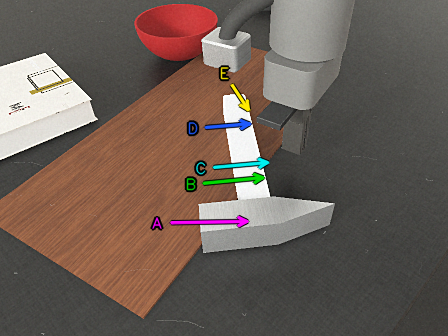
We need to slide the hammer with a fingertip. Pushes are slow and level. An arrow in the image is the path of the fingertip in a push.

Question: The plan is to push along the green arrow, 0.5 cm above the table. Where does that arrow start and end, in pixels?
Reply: From (204, 183) to (262, 177)

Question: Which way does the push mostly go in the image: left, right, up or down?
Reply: right

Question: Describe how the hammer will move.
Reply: It slides, and turns clockwise by about 30° (seen from above).
